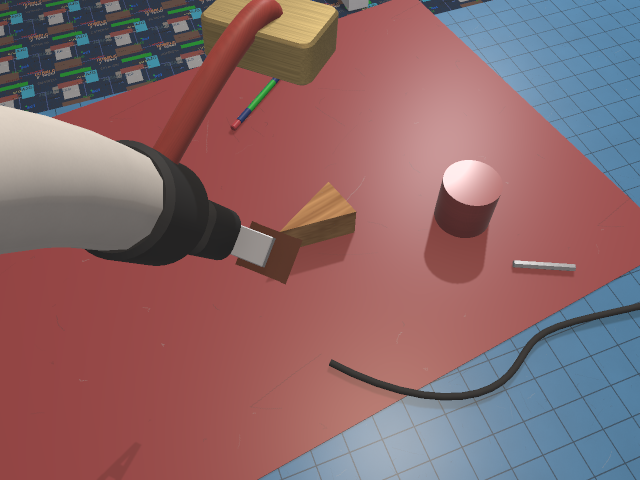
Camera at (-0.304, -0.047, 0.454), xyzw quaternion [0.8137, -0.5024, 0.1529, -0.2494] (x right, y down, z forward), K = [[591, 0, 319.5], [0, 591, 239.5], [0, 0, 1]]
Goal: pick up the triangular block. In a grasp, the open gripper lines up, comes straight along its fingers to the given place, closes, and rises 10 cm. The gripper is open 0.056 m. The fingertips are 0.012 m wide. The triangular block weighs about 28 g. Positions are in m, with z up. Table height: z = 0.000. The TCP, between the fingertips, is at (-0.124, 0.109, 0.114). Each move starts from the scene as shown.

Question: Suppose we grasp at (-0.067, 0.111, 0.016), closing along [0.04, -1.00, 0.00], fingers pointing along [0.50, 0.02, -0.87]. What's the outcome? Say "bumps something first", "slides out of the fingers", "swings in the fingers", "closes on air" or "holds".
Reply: closes on air

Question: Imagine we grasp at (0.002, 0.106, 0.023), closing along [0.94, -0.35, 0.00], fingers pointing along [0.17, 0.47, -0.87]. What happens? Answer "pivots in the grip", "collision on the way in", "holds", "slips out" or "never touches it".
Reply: collision on the way in

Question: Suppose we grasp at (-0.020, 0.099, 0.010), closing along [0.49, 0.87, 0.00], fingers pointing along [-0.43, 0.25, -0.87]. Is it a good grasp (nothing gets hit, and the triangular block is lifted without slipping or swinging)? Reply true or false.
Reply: true
